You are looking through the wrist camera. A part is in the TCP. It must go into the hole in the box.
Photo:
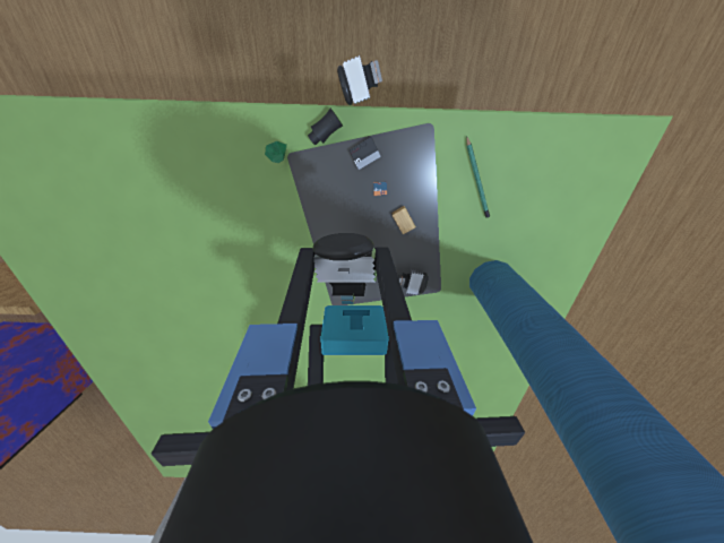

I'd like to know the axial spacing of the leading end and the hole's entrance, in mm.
16
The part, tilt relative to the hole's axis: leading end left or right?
Right
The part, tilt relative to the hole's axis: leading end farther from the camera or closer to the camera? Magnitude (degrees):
1° farther
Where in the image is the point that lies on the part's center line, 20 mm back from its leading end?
[347, 275]
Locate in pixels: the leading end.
[349, 295]
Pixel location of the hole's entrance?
[356, 319]
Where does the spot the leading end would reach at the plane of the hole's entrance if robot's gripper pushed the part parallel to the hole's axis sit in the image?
[349, 311]
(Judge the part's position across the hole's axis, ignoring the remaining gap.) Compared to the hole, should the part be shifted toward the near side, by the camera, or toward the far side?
Toward the near side, 9 mm.
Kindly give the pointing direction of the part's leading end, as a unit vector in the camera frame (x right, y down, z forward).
[0.08, 0.82, 0.57]
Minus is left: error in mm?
-5 mm
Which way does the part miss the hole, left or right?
left
